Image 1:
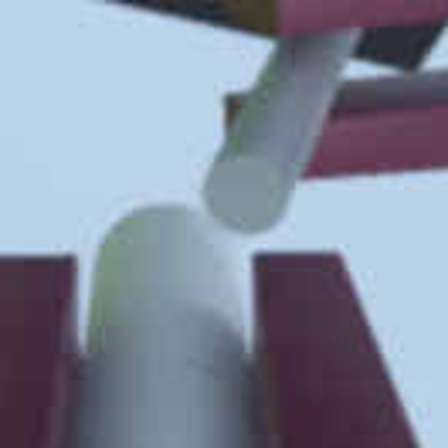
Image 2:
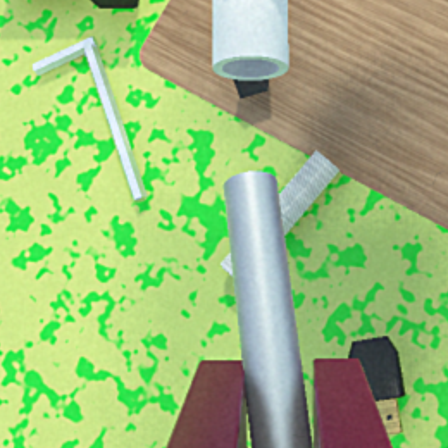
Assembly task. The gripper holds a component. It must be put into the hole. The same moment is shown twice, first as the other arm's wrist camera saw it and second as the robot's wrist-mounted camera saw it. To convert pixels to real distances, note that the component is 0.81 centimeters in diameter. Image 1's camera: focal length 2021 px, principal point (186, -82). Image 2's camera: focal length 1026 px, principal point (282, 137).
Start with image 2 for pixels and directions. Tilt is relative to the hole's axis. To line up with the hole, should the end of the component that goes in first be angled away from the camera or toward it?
toward
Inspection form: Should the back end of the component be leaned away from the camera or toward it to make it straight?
The back end should be leaned 13° away from the camera.
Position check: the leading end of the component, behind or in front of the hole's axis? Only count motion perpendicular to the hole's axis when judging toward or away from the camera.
In front
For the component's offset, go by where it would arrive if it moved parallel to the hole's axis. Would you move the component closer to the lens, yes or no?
No
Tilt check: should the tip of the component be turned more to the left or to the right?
right
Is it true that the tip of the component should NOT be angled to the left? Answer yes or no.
yes
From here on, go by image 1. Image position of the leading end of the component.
(244, 195)
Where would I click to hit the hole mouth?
(167, 274)
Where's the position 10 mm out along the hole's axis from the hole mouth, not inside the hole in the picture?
(167, 235)
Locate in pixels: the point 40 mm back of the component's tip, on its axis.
(313, 48)
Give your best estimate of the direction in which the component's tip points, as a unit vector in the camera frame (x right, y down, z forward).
[-0.22, 0.28, -0.93]
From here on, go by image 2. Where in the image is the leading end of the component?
(250, 183)
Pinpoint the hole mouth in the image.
(250, 68)
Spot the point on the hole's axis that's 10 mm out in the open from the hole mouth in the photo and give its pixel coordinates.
(250, 127)
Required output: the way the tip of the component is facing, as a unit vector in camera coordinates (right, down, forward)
[-0.12, -0.88, 0.47]
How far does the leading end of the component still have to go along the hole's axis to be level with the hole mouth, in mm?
20.7 mm
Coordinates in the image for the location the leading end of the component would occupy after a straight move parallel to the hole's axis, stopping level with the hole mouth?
(249, 53)
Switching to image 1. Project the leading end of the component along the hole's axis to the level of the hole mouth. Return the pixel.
(253, 273)
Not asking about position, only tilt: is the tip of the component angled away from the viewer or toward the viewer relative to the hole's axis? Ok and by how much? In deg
Away, 6 degrees
